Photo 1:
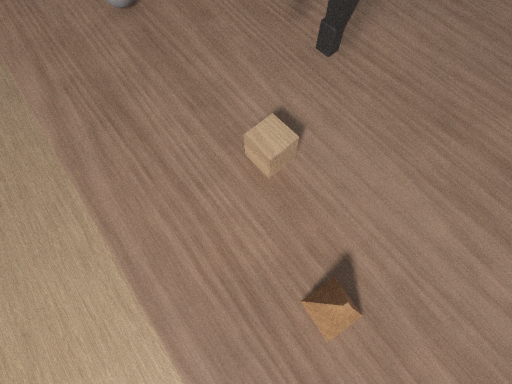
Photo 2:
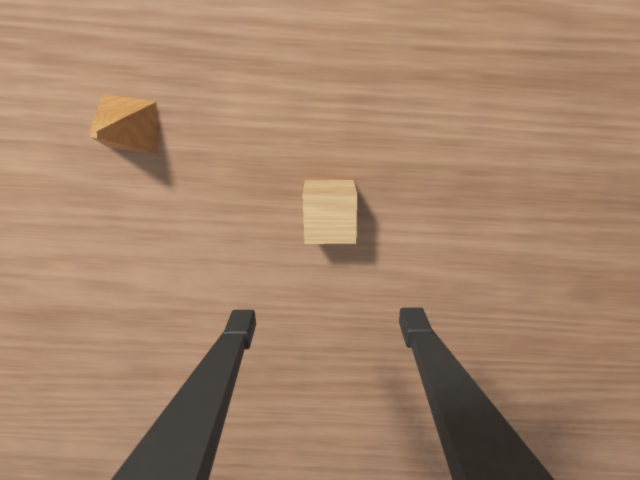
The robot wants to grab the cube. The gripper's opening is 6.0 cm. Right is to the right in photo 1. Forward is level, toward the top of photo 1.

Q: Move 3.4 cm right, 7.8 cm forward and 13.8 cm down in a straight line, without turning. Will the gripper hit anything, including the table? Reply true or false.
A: false
